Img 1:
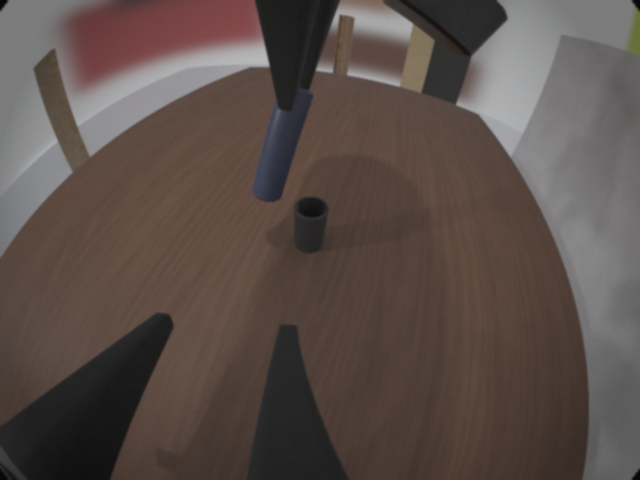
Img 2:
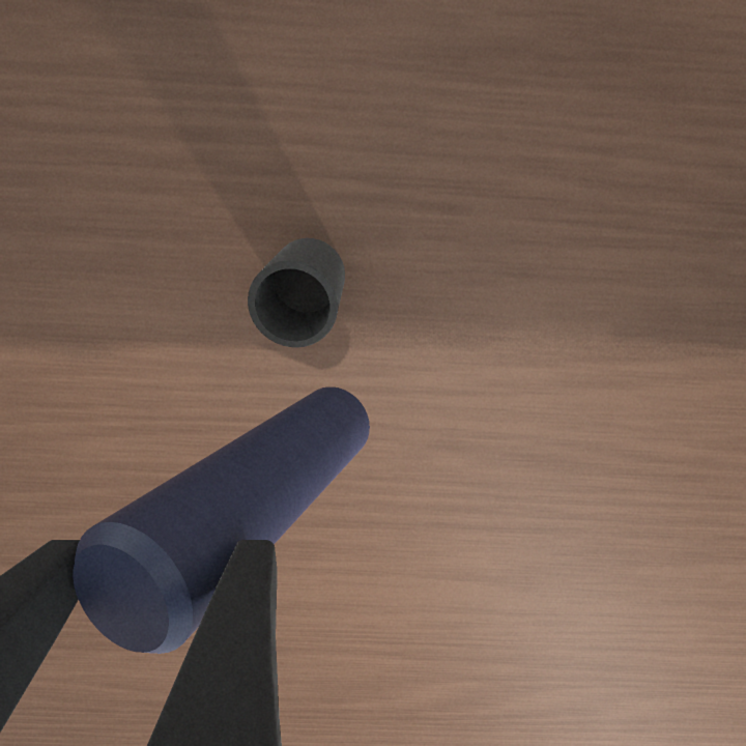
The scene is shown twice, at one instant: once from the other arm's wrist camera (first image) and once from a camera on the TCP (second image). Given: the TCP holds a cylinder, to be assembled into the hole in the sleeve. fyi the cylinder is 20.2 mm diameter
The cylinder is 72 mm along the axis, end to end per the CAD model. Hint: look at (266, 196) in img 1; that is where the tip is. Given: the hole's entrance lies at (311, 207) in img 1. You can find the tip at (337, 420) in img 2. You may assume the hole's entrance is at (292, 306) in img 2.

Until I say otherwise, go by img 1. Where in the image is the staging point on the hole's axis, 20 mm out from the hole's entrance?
(313, 184)
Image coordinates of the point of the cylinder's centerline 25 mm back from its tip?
(275, 160)
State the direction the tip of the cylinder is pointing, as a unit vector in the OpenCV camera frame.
[-0.32, 0.79, 0.52]
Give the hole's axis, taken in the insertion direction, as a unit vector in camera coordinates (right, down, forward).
[-0.08, 0.64, 0.77]
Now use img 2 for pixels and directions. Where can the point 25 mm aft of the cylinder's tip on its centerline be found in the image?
(292, 457)
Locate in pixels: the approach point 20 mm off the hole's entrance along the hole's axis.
(279, 331)
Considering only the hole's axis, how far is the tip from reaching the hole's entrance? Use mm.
12.9 mm
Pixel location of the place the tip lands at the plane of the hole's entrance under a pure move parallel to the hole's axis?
(340, 398)
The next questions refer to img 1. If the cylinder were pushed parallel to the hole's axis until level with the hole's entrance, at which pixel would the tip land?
(267, 210)
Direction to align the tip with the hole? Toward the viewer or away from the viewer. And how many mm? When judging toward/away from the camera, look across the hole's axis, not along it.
2.4 mm away
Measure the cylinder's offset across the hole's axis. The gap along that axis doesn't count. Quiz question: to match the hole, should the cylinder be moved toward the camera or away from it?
Away from it
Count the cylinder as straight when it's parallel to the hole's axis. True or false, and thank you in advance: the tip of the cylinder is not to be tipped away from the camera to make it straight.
False
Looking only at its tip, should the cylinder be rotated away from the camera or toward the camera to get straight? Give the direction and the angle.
Away from the camera, 15.5°
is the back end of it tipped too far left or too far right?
right
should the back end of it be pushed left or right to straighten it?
left
